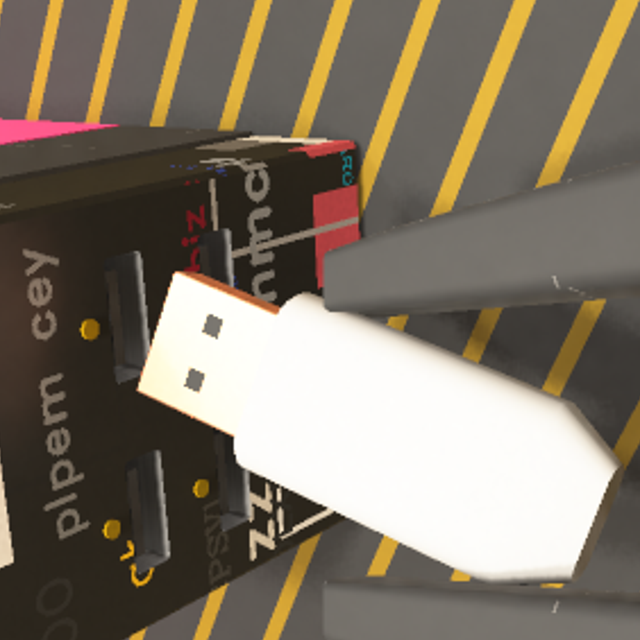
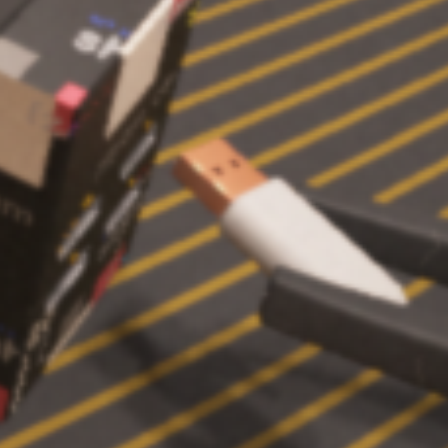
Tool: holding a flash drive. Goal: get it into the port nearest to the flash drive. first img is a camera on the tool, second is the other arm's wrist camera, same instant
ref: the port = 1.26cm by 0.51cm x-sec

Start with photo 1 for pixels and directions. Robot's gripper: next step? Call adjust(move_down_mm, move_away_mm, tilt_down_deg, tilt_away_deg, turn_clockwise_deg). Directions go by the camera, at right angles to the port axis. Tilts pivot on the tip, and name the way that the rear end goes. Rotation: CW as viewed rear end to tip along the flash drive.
adjust(-0.8, 3.7, -13, -11, -17)
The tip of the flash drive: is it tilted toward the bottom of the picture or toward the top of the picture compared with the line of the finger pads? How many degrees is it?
23° up
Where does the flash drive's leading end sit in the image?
(167, 331)
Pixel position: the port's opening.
(128, 317)
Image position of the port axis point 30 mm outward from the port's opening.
(372, 354)
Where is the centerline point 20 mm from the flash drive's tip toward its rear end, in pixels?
(346, 411)
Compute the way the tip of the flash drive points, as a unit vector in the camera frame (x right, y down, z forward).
[-0.85, -0.39, 0.36]
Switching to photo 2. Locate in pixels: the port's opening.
(140, 149)
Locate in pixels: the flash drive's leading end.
(194, 155)
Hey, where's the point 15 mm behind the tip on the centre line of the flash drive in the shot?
(261, 215)
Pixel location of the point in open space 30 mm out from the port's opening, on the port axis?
(303, 227)
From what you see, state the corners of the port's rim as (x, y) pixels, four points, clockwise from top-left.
(159, 117), (153, 139), (120, 182), (126, 160)
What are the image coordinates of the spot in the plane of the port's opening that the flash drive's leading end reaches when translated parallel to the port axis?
(145, 131)
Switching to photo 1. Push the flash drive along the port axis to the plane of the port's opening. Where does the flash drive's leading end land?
(100, 321)
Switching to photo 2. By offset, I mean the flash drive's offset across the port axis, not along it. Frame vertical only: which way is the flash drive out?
Toward the top
